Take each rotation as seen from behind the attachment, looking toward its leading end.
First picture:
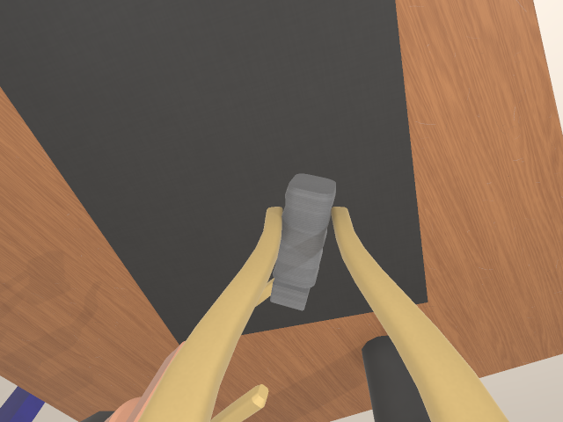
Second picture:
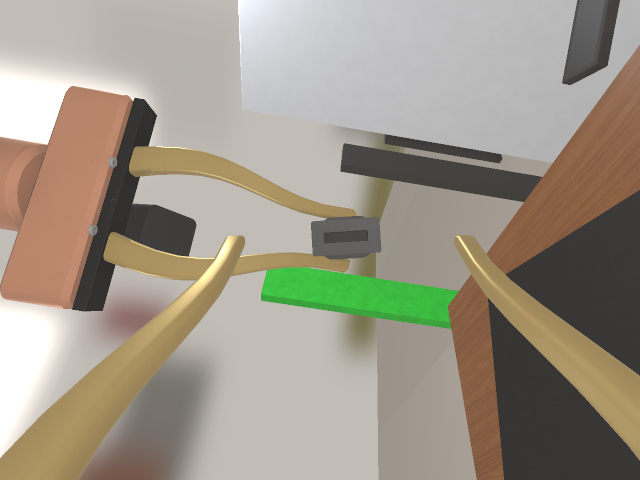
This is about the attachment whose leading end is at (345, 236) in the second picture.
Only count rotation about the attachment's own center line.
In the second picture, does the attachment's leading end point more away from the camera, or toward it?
toward
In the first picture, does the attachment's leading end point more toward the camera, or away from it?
away
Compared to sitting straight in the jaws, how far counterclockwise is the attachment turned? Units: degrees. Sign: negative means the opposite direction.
-12
